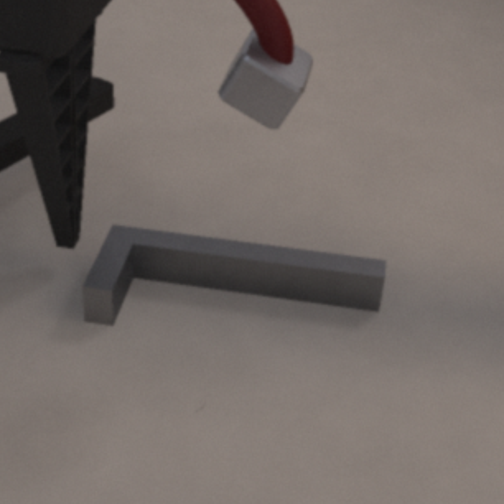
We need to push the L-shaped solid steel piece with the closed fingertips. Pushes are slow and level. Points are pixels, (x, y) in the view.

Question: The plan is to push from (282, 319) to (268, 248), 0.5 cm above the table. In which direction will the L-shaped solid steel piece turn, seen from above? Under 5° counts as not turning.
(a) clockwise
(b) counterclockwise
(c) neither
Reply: b
